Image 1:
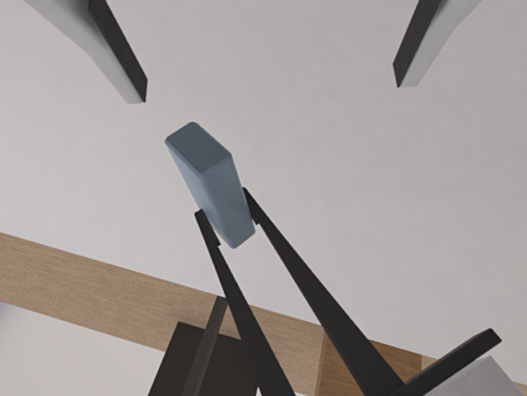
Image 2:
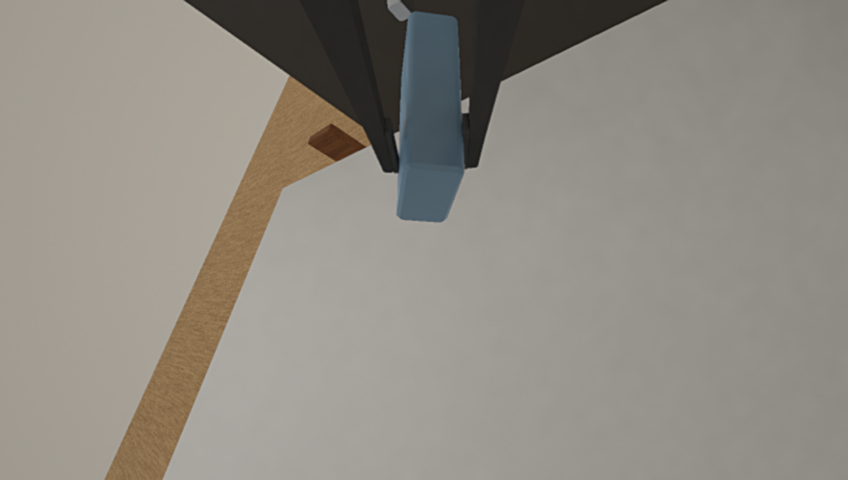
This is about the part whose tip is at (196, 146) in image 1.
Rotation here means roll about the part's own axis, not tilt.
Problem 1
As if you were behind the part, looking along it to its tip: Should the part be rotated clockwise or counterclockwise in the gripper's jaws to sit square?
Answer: counterclockwise
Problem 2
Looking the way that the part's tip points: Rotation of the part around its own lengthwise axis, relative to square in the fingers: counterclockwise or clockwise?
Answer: clockwise
